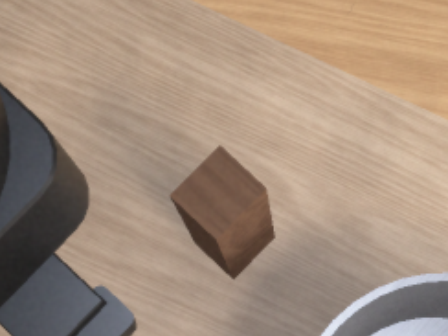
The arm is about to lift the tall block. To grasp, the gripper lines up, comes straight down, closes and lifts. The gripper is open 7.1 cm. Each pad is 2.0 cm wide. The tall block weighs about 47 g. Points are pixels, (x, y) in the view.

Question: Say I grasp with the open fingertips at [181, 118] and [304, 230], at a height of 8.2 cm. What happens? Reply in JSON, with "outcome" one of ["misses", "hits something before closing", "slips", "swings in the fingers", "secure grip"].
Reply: {"outcome": "secure grip"}
